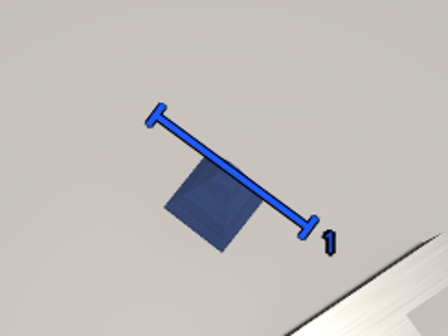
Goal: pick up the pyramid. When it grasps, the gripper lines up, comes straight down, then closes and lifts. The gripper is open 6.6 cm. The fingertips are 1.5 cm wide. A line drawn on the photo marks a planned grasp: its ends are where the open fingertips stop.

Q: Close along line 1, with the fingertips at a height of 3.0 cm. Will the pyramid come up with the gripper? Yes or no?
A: Yes
